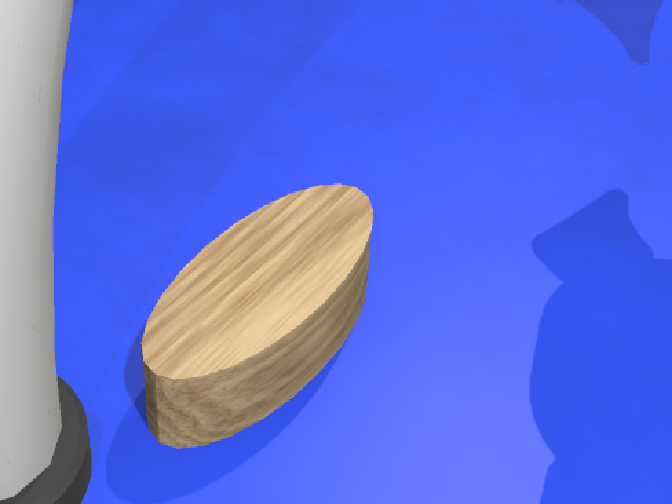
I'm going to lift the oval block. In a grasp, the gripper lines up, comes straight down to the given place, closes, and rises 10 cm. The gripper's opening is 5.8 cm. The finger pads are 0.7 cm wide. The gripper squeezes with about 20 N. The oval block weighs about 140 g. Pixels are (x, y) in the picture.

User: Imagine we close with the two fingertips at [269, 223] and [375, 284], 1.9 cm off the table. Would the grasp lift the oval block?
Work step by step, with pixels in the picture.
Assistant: Way in: clear.
The fingers overlap it by 2.0 cm from their tips.
Width at the pads: 4.5 cm
Once gripped, the pads press on it about 20° from head-on.
Weight: about 140 g
Center of mass: [263, 308], 4.2 cm horizontally from the middle of where it's gripped
The pads can hold that.
Answer: Yes.
